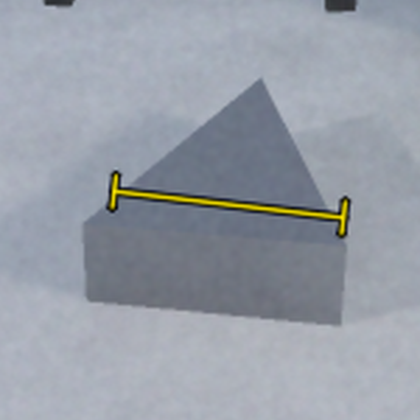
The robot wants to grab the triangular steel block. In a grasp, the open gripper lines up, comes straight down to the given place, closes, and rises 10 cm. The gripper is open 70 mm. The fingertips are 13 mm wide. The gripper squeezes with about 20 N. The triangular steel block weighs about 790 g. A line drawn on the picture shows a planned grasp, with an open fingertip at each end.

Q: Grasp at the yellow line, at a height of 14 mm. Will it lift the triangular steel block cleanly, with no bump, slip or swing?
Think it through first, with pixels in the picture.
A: Open fingertips: (114, 191) and (343, 217)
Way in: clear.
The fingers overlap it by 11 mm from their tips.
Width at the pads: 51 mm
Once gripped, the pads press on it about 15° from head-on.
Weight: about 790 g
Center of mass: (230, 209), 1 mm horizontally from the middle of where it's gripped
The pads can hold that.
Answer: Yes
